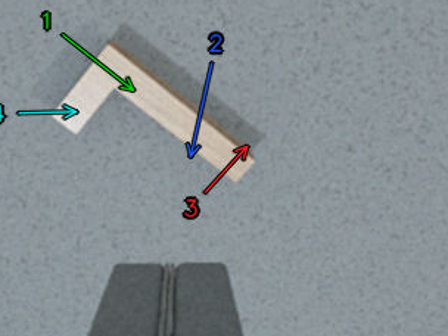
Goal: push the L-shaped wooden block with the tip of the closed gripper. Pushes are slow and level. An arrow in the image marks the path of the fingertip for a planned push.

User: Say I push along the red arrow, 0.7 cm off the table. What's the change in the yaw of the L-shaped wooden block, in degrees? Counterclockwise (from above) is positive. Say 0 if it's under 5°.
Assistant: 21
